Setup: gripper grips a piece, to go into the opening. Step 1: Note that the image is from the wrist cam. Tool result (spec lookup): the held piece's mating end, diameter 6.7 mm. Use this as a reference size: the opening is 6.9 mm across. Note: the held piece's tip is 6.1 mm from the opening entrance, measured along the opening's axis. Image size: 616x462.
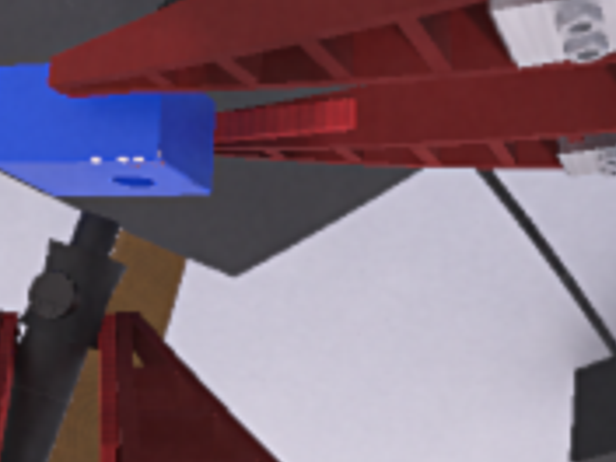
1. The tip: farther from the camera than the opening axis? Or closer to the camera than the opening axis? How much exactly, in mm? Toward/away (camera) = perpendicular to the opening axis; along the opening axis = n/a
Hard to tell from this view: somewhere between 3.0 mm closer and 9.0 mm farther. I'd look again from closer, or from another side.
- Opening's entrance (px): (133, 181)
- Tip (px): (101, 217)
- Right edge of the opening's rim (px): (155, 183)
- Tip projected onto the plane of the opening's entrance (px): (104, 181)
